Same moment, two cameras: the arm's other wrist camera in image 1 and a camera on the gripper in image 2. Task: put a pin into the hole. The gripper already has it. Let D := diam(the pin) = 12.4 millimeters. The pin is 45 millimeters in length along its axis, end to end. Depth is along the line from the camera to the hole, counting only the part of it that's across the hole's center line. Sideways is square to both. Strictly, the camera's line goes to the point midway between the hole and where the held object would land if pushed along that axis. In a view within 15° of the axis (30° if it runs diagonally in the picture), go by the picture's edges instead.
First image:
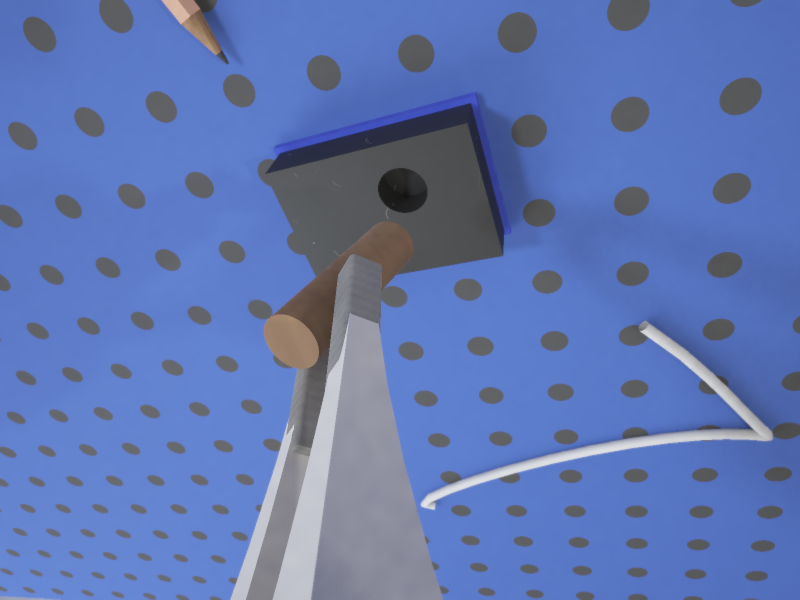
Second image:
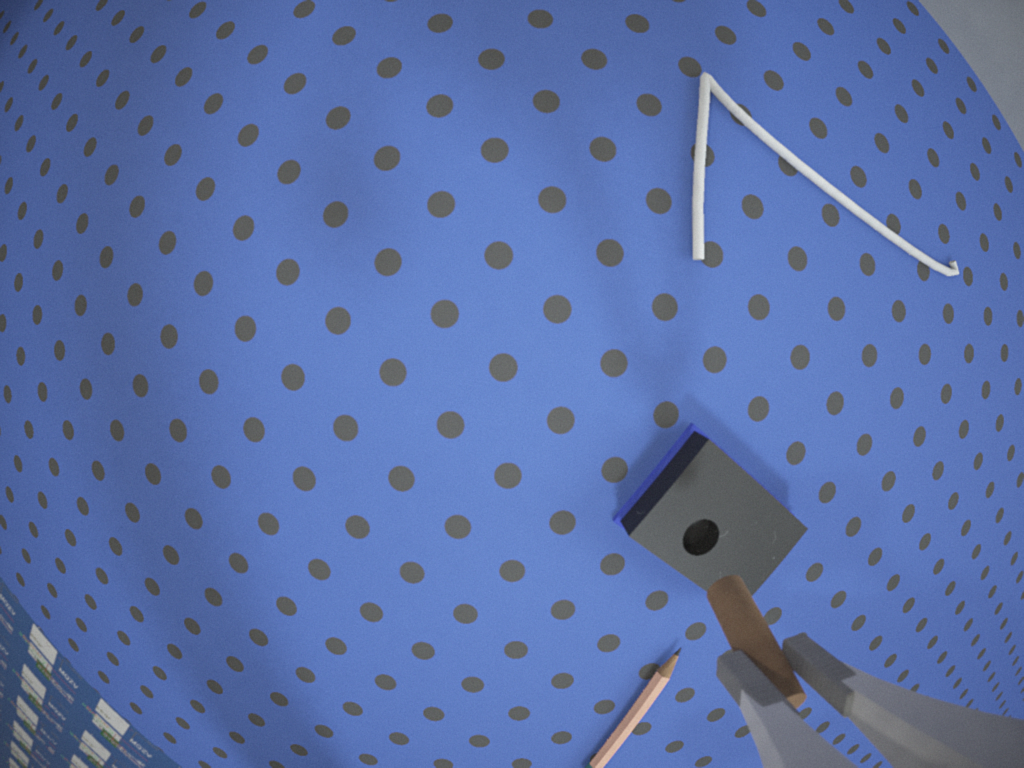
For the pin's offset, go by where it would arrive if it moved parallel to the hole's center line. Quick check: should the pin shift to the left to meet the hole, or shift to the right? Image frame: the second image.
It should shift to the right.
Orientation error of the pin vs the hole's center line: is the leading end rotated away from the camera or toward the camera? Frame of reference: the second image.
toward
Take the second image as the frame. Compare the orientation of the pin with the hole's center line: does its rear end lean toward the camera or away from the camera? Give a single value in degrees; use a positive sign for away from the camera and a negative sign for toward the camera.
+14
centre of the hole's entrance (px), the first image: x=402, y=190
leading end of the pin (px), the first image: x=390, y=244
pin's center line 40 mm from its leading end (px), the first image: x=305, y=327
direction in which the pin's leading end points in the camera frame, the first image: [0.41, -0.48, 0.77]
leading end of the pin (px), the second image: x=724, y=589
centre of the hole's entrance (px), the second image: x=701, y=537
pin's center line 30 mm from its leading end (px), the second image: x=763, y=663
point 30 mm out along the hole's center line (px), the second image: x=733, y=573
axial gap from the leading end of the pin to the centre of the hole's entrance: 3.8 cm
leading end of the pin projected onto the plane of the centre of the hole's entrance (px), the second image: x=685, y=540
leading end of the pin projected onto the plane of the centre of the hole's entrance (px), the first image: x=412, y=174
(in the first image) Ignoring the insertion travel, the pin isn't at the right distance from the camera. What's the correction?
Move it farther from the camera.
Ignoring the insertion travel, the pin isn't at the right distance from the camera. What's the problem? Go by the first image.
It's too close to the camera.
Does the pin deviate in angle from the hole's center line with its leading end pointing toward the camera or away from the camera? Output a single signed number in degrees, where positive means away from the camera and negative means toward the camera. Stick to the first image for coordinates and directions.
+2
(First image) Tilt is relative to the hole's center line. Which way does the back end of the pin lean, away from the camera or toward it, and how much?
Toward the camera, 2 degrees.
